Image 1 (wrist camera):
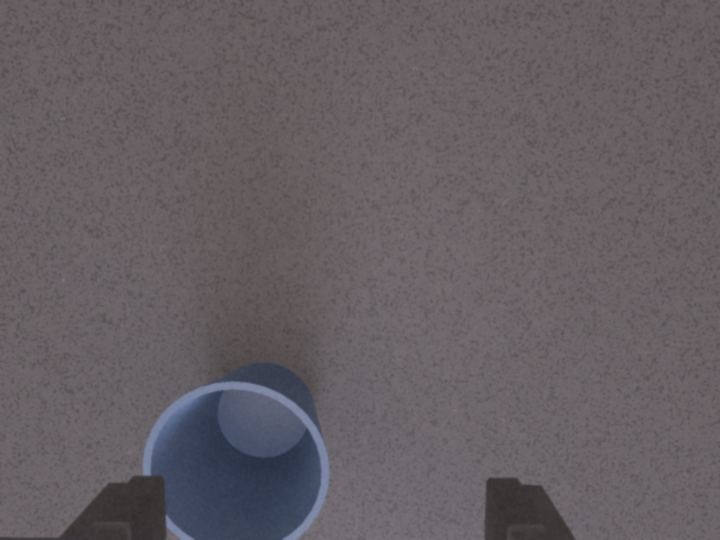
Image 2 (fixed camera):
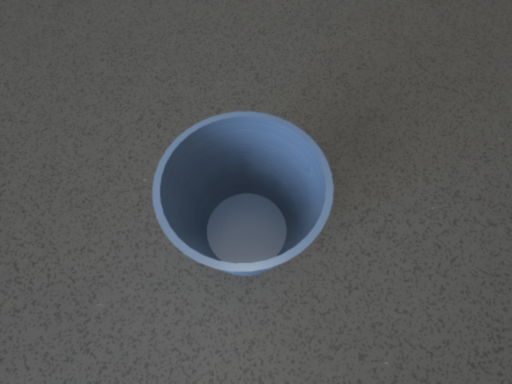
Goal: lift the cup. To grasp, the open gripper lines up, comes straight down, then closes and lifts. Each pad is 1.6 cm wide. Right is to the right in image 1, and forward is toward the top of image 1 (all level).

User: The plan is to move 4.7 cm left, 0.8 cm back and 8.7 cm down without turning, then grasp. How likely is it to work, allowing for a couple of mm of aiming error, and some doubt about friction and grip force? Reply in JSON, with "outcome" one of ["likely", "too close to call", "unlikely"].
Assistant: {"outcome": "unlikely"}
